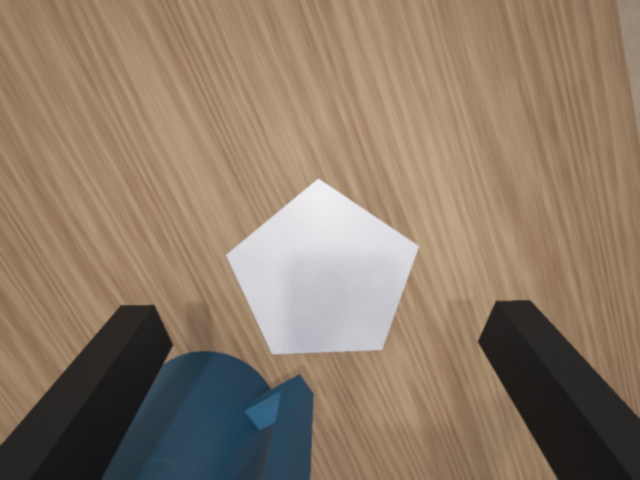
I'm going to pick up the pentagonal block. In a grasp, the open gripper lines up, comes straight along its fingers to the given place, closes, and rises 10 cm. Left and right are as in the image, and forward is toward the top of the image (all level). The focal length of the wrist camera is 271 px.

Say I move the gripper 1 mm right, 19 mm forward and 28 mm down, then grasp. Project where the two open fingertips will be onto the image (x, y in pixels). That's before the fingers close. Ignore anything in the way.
[200, 250] and [453, 246]

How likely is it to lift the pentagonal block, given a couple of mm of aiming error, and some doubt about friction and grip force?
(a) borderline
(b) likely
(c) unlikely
b

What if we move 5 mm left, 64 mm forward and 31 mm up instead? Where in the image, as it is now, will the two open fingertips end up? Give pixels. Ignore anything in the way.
[14, 95] and [595, 83]

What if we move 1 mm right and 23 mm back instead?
[177, 379] and [479, 376]

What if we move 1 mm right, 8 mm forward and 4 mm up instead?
[159, 307] and [496, 302]
